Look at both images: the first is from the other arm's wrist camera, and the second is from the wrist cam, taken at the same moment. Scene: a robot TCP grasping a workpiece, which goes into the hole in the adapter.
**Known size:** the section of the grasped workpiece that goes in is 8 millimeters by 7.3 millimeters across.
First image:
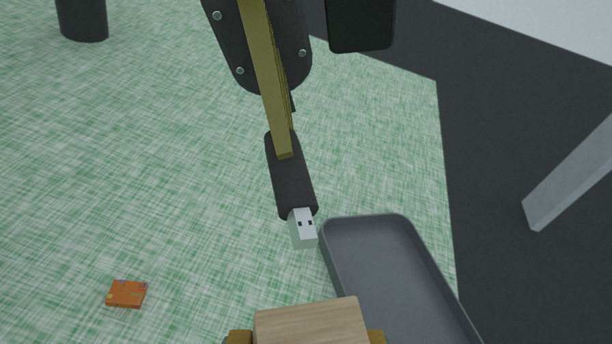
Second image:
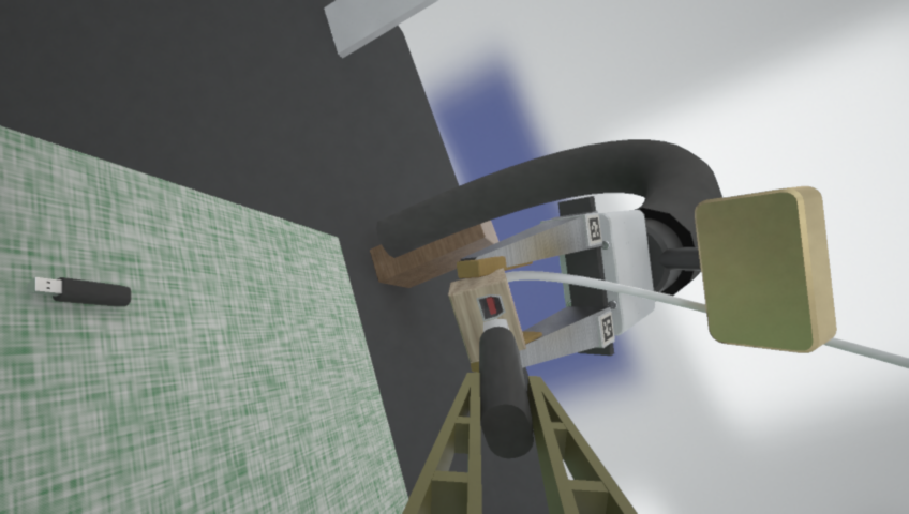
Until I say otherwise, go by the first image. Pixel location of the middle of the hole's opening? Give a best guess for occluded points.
(321, 308)
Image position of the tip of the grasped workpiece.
(307, 244)
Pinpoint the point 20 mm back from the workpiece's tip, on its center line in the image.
(294, 194)
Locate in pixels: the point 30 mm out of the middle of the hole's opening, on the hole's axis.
(302, 220)
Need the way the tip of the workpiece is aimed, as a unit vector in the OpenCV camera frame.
[0.22, 0.77, -0.60]
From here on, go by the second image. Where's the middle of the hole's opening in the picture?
(491, 306)
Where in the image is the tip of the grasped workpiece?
(497, 329)
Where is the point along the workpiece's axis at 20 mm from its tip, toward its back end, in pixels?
(500, 361)
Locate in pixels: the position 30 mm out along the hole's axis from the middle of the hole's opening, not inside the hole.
(494, 342)
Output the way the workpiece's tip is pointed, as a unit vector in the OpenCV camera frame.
[0.06, -0.27, 0.96]
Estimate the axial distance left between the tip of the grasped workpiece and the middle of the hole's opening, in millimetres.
20.5
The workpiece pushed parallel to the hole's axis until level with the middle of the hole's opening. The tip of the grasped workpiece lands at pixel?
(495, 307)
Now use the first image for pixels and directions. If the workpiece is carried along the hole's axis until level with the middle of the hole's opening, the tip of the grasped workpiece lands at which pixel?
(320, 307)
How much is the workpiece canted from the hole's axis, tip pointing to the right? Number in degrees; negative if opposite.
+2
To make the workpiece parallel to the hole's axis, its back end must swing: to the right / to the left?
right
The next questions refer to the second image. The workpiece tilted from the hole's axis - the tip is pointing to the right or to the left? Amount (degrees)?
1° right
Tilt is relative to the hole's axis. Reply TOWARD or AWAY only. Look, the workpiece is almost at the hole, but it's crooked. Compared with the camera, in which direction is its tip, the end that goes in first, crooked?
TOWARD
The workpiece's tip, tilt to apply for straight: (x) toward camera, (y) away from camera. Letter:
y
